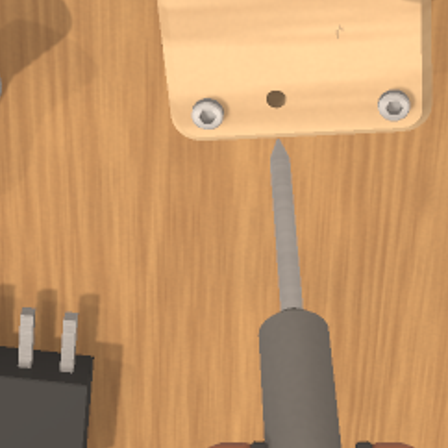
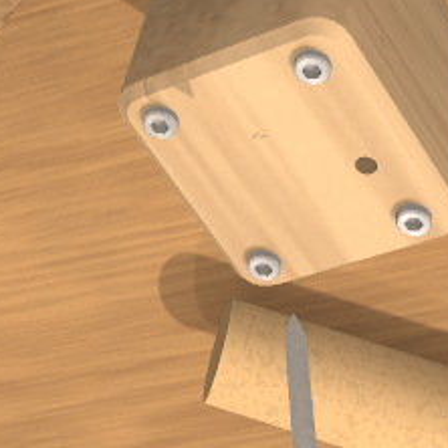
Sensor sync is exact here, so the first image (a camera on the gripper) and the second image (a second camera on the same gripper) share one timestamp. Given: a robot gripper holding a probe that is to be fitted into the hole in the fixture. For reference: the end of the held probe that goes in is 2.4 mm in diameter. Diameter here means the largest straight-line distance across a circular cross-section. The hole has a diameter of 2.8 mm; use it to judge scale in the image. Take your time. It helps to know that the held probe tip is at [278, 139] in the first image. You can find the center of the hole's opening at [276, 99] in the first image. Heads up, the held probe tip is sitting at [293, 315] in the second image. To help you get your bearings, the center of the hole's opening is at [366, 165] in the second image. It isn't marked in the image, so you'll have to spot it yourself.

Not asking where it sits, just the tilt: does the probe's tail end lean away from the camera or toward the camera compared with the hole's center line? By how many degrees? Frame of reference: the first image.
Away, 12 deg
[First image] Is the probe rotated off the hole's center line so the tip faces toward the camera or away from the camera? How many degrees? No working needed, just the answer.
Toward, 12 deg
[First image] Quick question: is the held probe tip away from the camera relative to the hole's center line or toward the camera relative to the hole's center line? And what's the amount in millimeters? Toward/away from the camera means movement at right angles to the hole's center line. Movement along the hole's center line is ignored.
Toward, 7.1 mm
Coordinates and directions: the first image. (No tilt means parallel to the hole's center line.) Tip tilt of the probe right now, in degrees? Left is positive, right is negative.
+5°
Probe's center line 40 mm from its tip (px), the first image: [300, 413]
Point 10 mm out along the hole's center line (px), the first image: [274, 135]
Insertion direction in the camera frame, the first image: [0.00, -0.47, 0.88]
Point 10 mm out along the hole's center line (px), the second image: [361, 222]
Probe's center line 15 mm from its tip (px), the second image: [301, 410]
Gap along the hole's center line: 23.2 mm
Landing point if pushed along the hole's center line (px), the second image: [311, 174]
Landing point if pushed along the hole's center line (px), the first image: [281, 54]
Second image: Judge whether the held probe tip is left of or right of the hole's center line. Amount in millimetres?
Left, 6.6 mm
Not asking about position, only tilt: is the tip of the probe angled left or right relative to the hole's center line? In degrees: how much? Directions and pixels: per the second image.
Left, 8 deg
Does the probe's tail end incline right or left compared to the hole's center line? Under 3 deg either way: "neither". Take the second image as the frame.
Right
